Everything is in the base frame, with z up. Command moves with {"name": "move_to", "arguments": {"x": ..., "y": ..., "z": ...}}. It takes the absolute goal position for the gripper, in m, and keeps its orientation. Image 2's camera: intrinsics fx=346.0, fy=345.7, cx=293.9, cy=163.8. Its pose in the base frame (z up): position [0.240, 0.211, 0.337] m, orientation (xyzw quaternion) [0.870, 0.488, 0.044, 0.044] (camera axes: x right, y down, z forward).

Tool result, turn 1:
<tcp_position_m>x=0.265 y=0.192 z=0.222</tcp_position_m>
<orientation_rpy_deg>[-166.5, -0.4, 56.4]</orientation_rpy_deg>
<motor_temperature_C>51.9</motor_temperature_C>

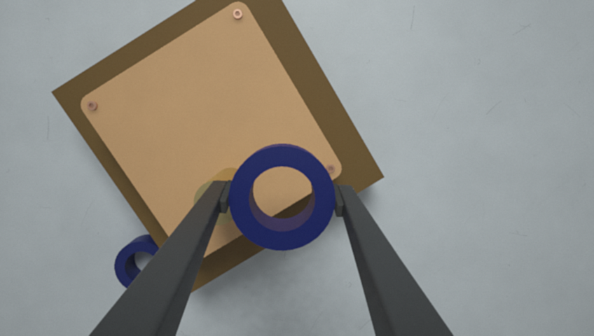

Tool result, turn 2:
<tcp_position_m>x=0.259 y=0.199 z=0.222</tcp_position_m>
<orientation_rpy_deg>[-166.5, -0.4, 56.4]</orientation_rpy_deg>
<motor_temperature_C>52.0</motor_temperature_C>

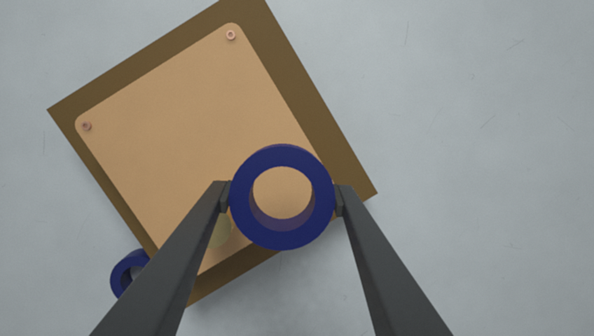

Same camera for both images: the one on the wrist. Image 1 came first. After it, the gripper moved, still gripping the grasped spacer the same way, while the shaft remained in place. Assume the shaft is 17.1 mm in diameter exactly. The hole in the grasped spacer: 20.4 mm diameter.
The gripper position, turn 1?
x=0.265 y=0.192 z=0.222
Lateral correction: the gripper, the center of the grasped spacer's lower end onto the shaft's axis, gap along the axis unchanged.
{"name": "move_to", "arguments": {"x": 0.258, "y": 0.167, "z": 0.222}}
